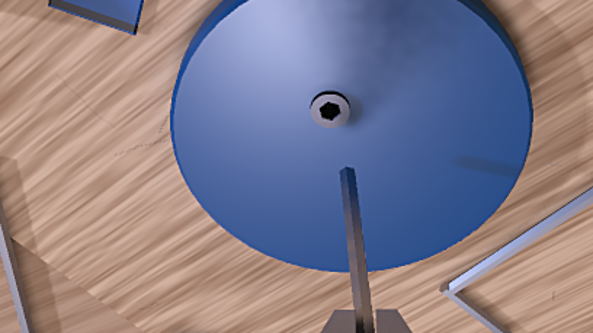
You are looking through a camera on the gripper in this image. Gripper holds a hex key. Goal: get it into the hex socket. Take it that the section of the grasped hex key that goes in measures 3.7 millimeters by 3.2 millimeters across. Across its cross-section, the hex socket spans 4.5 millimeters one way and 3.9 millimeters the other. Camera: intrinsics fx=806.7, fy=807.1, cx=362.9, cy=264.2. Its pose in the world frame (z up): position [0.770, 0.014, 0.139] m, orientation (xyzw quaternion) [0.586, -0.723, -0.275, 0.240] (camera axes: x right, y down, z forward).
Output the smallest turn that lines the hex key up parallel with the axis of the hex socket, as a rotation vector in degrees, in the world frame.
[-3, 5, 0]
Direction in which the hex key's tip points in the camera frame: [-0.09, -0.74, 0.67]

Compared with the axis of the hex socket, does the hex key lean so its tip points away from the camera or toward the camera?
Toward

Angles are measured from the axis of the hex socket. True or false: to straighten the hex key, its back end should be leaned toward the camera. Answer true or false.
true
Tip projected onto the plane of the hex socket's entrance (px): [346, 144]

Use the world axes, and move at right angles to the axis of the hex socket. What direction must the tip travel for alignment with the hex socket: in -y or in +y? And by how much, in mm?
+y, 1.8 mm
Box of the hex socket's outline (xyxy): [320, 102, 339, 119]
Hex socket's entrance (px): [330, 111]
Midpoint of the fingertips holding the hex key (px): [365, 320]
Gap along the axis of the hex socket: 10.6 mm
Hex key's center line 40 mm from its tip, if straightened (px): [349, 305]

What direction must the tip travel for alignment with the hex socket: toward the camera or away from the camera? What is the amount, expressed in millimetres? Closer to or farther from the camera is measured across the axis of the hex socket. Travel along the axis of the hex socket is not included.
Toward, 8.5 mm

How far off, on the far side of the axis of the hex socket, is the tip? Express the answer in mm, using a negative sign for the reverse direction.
8.5
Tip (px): [347, 172]

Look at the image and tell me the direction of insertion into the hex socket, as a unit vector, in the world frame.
[0.00, 0.00, -1.00]

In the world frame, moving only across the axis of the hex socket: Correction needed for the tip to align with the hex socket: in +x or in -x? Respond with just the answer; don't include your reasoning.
+x
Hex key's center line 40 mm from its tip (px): [363, 316]
